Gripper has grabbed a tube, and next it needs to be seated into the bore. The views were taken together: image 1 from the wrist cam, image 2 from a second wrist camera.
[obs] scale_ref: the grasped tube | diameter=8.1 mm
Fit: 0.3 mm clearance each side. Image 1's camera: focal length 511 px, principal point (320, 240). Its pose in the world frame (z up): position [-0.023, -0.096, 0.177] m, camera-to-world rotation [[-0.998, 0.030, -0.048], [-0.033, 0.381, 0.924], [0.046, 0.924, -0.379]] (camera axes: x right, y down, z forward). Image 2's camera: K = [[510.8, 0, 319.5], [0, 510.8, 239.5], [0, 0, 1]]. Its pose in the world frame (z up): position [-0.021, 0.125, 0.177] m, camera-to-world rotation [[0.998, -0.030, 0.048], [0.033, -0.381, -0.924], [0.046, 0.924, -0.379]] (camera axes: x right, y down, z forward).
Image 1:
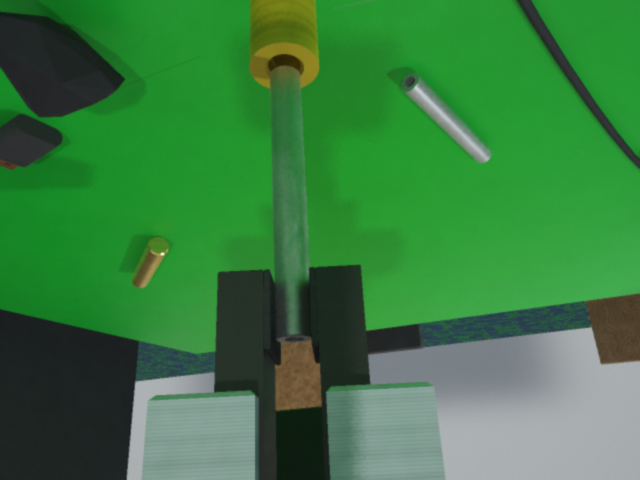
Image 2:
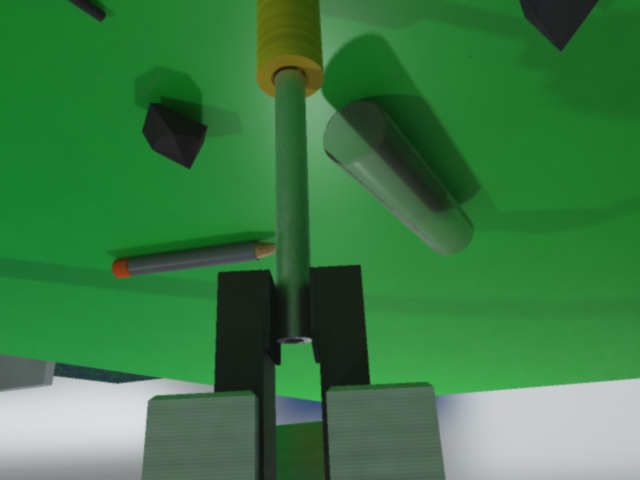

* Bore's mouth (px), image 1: (284, 68)
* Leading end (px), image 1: (285, 76)
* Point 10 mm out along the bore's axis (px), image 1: (285, 98)
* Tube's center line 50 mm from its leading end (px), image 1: (291, 249)
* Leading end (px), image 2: (290, 79)
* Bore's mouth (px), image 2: (290, 79)
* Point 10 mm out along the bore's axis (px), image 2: (291, 109)
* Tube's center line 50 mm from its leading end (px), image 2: (293, 252)
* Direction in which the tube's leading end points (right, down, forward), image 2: [-0.04, -0.92, 0.38]
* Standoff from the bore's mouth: 1 mm
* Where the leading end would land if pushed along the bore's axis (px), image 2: (289, 75)
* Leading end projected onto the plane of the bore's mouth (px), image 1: (284, 71)
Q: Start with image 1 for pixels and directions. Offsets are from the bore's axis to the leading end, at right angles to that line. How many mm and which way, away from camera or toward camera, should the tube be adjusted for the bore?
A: 1 mm toward the camera.
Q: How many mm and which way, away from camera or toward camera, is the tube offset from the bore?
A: 1 mm away from the camera.
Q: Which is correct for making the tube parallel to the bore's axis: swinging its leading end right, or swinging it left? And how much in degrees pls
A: Right, 1°
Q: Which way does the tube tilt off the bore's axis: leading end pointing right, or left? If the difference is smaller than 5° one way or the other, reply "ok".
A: ok
